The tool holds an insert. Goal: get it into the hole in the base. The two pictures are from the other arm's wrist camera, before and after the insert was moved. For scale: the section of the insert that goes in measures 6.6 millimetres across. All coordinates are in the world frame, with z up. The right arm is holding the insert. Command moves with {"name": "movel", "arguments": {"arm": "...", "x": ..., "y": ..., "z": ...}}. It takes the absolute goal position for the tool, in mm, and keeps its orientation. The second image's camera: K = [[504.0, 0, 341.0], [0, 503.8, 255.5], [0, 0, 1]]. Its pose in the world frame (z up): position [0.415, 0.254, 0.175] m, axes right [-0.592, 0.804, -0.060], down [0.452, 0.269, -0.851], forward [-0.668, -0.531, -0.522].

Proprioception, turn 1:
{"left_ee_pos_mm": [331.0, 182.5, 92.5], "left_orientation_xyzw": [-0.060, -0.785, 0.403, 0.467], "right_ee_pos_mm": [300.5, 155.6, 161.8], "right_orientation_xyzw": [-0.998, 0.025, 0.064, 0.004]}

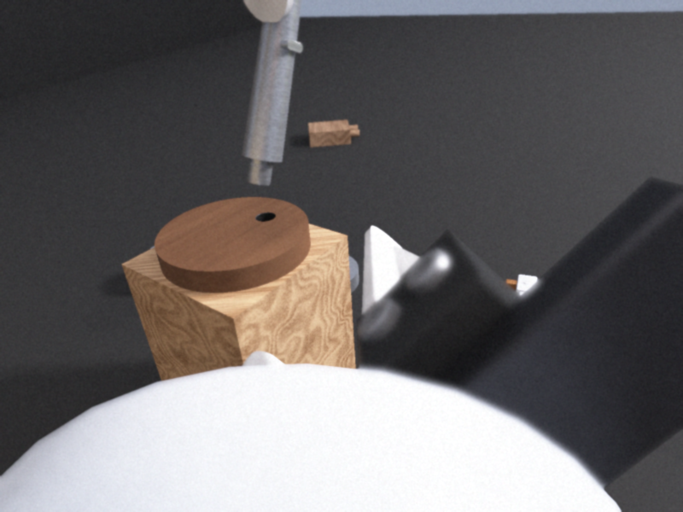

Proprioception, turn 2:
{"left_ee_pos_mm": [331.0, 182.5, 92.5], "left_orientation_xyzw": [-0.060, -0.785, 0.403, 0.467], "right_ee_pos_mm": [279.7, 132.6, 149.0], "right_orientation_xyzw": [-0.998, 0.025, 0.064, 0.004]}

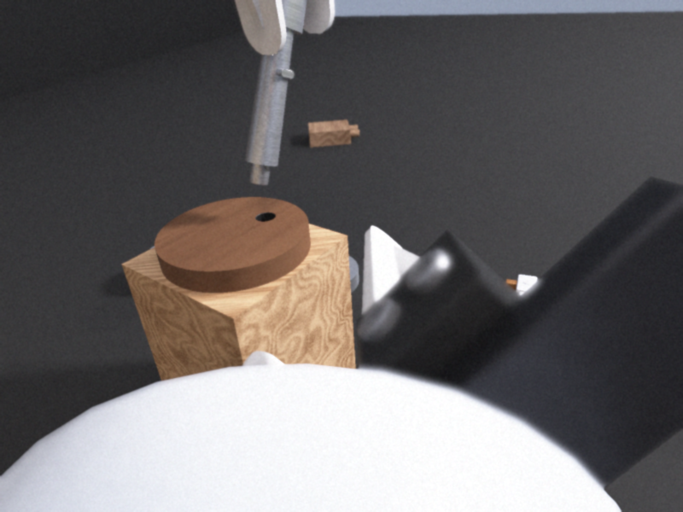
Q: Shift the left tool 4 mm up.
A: {"name": "movel", "arguments": {"arm": "left", "x": 331.0, "y": 182.5, "z": 96.5}}

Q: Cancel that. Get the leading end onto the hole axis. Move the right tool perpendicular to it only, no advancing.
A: {"name": "movel", "arguments": {"arm": "right", "x": 280.0, "y": 133.9, "z": 149.0}}

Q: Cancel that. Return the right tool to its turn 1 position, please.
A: {"name": "movel", "arguments": {"arm": "right", "x": 300.5, "y": 155.6, "z": 161.8}}
